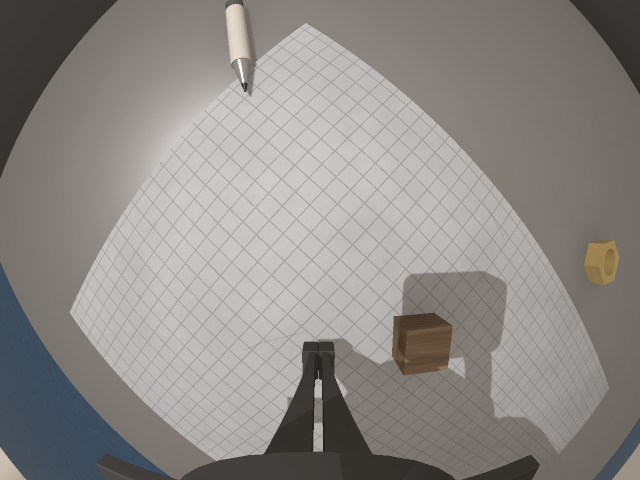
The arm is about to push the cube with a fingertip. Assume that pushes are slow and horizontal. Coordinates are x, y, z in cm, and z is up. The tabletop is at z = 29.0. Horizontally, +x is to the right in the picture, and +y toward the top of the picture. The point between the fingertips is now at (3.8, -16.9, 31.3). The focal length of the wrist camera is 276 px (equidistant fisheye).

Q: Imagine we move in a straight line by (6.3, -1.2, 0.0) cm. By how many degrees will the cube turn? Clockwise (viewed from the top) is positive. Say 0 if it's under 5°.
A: -30

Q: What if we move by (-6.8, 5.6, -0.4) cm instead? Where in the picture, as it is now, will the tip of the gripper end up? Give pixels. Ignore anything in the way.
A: (204, 257)

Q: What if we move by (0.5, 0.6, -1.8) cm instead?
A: (326, 334)

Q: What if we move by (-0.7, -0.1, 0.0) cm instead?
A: (306, 356)
